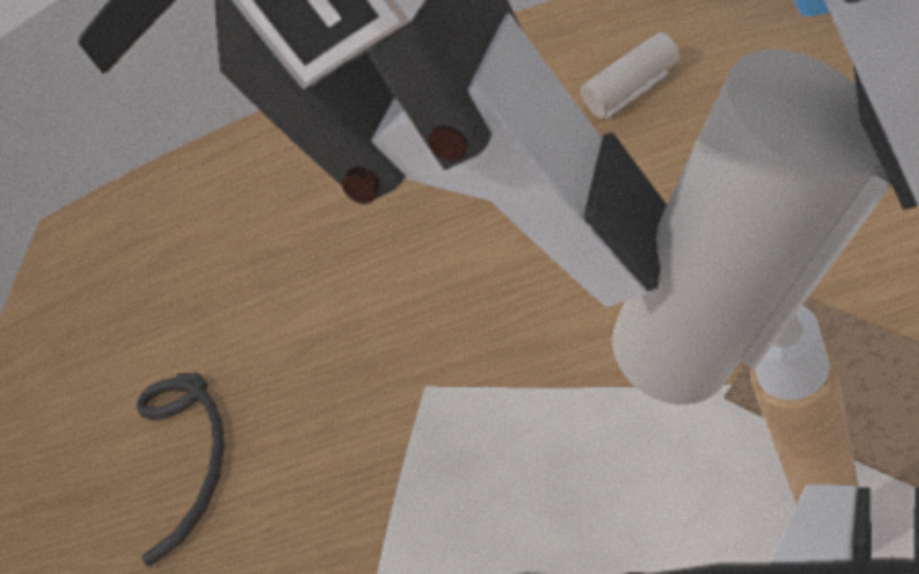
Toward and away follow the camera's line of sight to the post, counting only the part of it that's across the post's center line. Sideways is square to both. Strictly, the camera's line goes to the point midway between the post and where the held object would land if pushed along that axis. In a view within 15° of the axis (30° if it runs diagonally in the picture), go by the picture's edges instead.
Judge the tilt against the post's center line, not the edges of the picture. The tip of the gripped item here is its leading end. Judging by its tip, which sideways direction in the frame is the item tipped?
Left

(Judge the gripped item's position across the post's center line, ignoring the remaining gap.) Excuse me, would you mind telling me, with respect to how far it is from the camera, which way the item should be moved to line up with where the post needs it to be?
Farther from the camera

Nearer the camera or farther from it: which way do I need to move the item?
Farther from it.

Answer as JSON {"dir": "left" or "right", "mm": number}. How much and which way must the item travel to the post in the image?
{"dir": "right", "mm": 19.8}

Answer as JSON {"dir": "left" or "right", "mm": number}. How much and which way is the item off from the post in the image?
{"dir": "left", "mm": 19.8}
